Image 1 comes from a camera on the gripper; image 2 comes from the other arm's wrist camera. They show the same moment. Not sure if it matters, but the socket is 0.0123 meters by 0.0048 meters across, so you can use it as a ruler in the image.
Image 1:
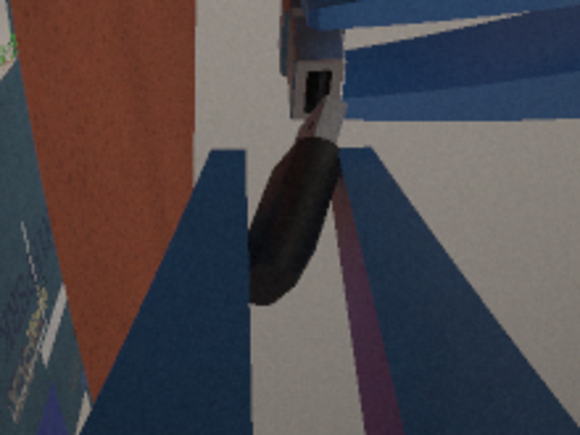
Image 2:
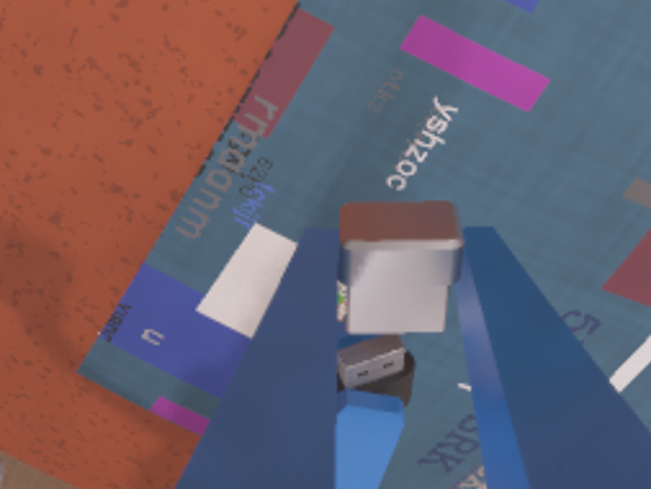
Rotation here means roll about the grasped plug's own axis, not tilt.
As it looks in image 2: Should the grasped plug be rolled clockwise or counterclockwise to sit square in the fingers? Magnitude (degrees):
clockwise, 21.4 degrees

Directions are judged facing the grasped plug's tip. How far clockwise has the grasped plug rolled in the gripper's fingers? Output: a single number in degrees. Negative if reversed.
-21.4
